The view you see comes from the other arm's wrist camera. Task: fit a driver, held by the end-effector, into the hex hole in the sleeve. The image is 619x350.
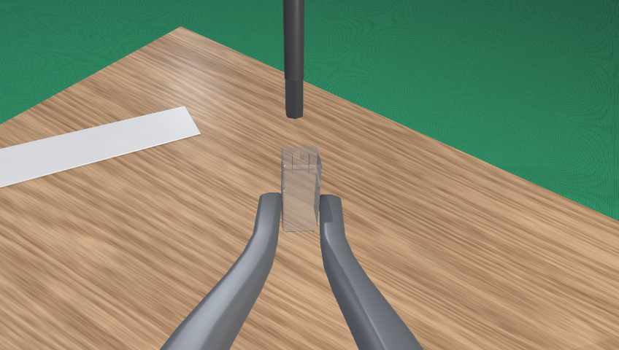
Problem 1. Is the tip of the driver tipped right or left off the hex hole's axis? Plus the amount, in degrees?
right, 1°
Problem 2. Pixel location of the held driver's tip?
(294, 115)
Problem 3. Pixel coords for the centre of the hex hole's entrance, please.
(300, 155)
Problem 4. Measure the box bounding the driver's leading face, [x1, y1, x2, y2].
[285, 112, 302, 119]
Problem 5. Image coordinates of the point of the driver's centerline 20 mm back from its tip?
(293, 34)
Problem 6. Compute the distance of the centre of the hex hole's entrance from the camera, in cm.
10.8 cm
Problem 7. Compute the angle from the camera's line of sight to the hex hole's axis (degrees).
61°
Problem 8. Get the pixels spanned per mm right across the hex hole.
3.6
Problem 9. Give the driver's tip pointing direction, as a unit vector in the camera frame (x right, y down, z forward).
[-0.02, 0.84, 0.54]
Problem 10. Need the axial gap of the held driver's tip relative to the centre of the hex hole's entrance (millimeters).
12 mm
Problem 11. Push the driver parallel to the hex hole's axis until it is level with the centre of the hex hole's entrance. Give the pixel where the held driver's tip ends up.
(293, 155)
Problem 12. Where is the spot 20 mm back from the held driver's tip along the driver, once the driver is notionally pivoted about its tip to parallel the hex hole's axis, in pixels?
(296, 35)
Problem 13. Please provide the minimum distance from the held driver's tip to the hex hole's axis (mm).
2 mm
